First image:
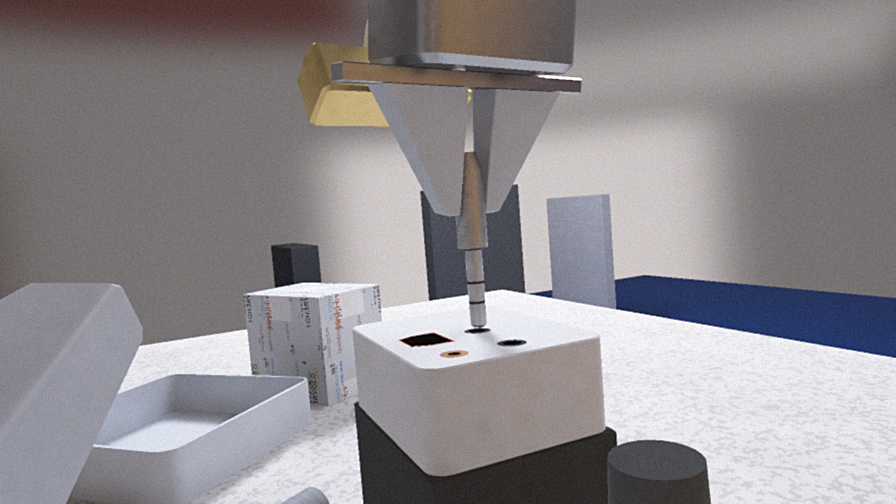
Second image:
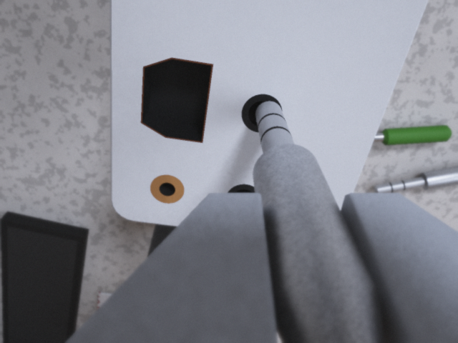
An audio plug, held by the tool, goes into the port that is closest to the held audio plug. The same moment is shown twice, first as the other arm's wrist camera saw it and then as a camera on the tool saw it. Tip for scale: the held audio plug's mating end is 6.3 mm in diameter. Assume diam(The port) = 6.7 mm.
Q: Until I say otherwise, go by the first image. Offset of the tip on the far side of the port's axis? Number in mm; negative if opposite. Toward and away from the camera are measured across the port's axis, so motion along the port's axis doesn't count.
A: 2
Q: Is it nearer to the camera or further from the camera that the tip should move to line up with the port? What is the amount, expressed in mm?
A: nearer, 2 mm
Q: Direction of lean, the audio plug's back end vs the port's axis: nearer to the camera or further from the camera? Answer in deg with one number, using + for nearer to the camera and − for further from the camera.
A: 0
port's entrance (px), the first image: (477, 330)
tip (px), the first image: (478, 326)
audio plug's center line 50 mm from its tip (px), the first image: (468, 194)
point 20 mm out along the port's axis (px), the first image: (473, 278)
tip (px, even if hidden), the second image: (268, 112)
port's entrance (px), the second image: (261, 113)
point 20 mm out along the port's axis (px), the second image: (270, 149)
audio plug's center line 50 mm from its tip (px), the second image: (308, 254)
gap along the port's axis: 1 mm
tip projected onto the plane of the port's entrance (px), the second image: (267, 110)
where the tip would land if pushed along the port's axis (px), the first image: (479, 329)
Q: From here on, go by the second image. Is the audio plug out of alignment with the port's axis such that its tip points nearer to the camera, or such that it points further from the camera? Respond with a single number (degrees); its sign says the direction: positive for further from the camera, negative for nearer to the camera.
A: 0
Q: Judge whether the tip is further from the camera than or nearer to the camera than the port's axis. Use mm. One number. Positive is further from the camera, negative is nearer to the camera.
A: 0
